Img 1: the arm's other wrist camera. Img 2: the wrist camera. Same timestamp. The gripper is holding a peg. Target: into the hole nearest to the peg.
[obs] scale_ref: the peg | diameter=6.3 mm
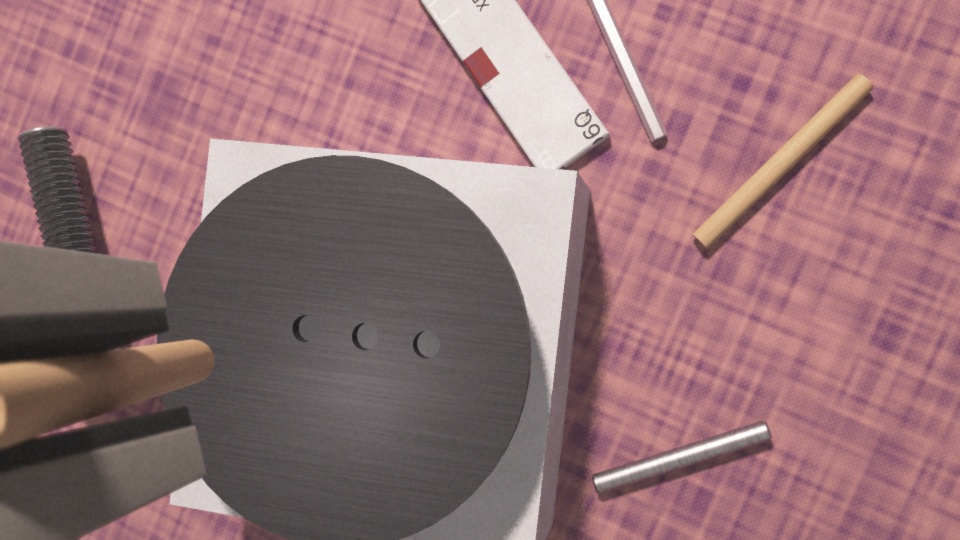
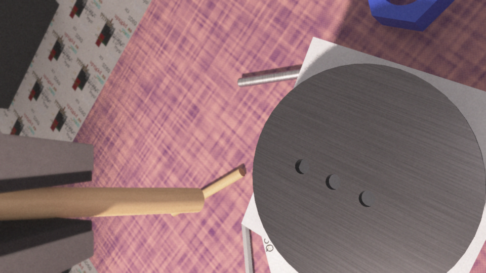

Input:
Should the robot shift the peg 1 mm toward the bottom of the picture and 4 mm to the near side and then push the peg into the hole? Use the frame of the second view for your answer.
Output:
Not yet. Tilt the peg's rear end 5.6° toward the bottom of the picture and 14.6° to the near side, pivoting on its leading end. Then make that move, and guide it straight in.
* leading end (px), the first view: (192, 361)
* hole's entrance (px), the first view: (364, 336)
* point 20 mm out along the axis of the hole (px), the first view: (335, 341)
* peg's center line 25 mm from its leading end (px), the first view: (137, 374)
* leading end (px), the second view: (197, 199)
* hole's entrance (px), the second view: (333, 181)
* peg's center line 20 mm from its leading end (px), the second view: (126, 201)
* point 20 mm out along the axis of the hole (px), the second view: (314, 184)
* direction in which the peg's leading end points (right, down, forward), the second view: [0.73, 0.08, 0.67]
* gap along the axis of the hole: 88 mm
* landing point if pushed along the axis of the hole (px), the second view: (324, 181)
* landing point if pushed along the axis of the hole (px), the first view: (379, 331)

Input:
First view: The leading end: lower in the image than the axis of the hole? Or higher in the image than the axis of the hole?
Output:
higher

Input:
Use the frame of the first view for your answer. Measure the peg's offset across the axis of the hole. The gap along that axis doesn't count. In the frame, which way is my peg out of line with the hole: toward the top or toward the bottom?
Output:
top
